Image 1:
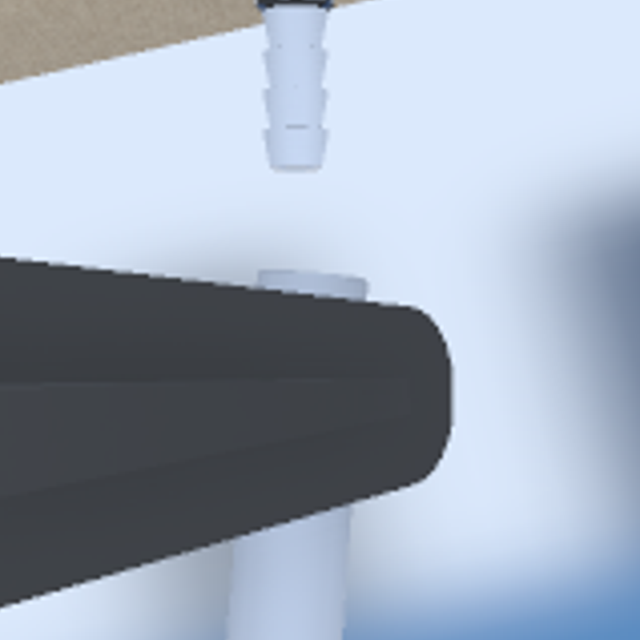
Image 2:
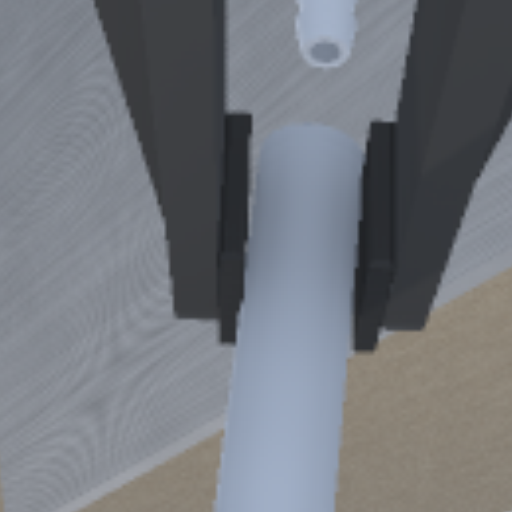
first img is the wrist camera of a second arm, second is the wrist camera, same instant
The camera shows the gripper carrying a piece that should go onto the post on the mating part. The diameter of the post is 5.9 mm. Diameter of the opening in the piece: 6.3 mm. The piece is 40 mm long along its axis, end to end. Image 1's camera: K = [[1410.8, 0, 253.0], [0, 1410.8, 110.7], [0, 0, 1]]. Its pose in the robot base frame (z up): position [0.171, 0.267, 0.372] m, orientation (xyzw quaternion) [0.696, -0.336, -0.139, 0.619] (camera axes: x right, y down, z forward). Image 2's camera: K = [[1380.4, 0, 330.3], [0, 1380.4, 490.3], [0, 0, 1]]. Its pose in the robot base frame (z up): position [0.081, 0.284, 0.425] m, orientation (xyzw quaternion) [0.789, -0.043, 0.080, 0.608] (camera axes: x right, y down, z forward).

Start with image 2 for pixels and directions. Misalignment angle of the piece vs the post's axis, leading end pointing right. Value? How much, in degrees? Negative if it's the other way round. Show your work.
Leading end at (312, 155)
30 mm back along its center line: (282, 440)
If it were straight, that would be at (303, 450)
The difference has a component of 21.8 px left
At about 11.72 px/mm, that's 21.8 / 11.72 = 1.9 mm
Its tail end leans asin(1.9 / 30) = 4° that way, so its leading end points right
Final answer: +4
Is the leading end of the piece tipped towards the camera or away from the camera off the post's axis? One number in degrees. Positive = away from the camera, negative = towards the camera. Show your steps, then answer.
Leading end at (312, 155)
30 mm back along its center line: (282, 440)
If it were straight, that would be at (303, 450)
The difference has a component of 8.0 px towards the camera
At about 4.61 px/mm, that's 8.0 / 4.61 = 1.7 mm
Its tail end leans asin(1.7 / 30) = 3° that way, so its leading end points away from the camera
Final answer: +3
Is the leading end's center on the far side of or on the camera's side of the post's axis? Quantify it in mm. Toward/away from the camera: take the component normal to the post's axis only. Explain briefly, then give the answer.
Image 2: leading end at (312, 155), post at (325, 52)
Image 1: leading end at (312, 274), post at (295, 168)
Let g be the gap along the axis, d the offset away from image 2's camera, and s the offset to the right in image 2
s ≈ -0.9 mm
In image 2 it looks 9.3 mm out along the axis: 0.78 g + 0.63 d = 9.3
In image 1 it looks 9.4 mm out along the axis: 0.99 g + 0.09 d - 0.07 s = 9.4
Solving: g = 9.1 mm, d = 3.5 mm
Final answer: far side, 3.5 mm
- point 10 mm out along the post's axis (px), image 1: (296, 283)
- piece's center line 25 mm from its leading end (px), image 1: (290, 564)
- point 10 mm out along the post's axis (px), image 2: (323, 141)
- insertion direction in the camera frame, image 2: [0.02, -0.93, 0.36]
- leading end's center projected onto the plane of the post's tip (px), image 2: (314, 75)
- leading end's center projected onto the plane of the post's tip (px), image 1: (312, 172)
